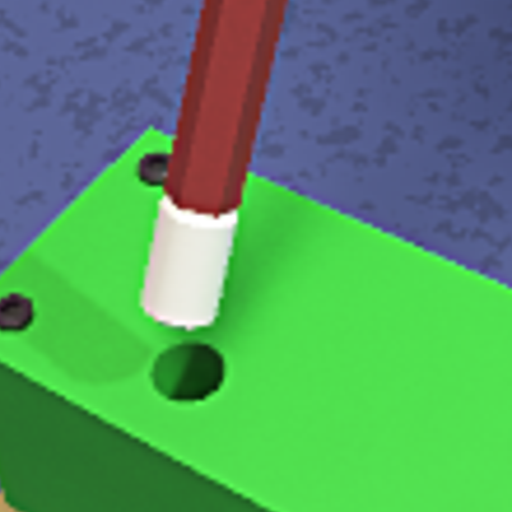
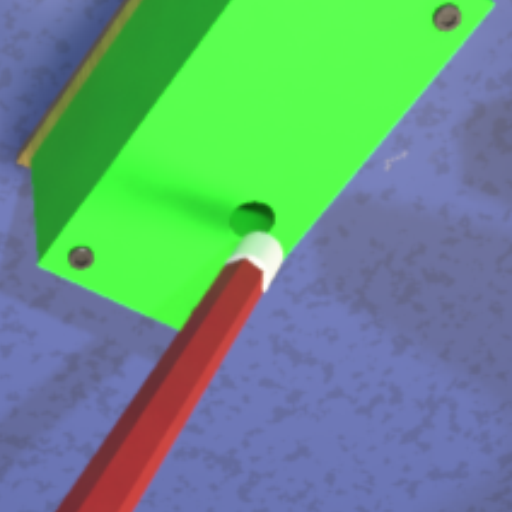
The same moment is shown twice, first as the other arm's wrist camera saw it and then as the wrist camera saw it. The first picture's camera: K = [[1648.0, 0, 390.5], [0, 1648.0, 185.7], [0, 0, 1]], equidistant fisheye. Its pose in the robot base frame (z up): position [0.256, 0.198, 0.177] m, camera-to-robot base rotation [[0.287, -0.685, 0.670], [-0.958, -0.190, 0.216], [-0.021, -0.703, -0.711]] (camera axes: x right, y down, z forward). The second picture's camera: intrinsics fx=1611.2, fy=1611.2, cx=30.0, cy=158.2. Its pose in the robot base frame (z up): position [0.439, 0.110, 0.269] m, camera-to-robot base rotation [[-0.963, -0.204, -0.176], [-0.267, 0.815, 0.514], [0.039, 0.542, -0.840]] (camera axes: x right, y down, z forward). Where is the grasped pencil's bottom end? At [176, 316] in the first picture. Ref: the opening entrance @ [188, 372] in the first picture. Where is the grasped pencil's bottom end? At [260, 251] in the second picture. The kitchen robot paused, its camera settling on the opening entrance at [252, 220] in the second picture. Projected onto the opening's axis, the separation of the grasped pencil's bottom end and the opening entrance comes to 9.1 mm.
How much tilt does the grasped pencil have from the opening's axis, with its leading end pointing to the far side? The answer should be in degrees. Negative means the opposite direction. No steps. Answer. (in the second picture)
21.2
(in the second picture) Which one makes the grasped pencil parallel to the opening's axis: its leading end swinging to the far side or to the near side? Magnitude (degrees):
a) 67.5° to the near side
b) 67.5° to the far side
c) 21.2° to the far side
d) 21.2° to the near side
d
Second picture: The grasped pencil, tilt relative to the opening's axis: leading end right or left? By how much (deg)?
right, 16.9°
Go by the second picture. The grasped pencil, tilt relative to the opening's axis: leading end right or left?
right
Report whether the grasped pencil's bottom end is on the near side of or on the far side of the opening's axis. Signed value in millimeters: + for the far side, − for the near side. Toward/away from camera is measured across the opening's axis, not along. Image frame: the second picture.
0.1
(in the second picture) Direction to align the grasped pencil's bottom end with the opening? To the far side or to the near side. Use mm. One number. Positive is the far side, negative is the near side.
-0.1
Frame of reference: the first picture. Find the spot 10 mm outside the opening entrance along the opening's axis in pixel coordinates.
[177, 310]
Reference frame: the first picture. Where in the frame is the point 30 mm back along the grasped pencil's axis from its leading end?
[236, 38]
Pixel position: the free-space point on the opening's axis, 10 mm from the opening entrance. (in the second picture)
[261, 254]
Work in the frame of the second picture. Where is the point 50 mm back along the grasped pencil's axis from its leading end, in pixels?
[184, 370]
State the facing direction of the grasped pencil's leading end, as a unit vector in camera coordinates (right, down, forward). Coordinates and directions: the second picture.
[0.34, -0.28, 0.90]
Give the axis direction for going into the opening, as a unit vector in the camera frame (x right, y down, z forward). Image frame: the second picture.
[-0.04, -0.54, 0.84]
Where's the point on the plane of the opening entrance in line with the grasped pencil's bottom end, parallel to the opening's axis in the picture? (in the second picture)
[252, 220]
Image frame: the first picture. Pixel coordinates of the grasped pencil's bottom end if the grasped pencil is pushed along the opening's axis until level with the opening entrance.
[187, 372]
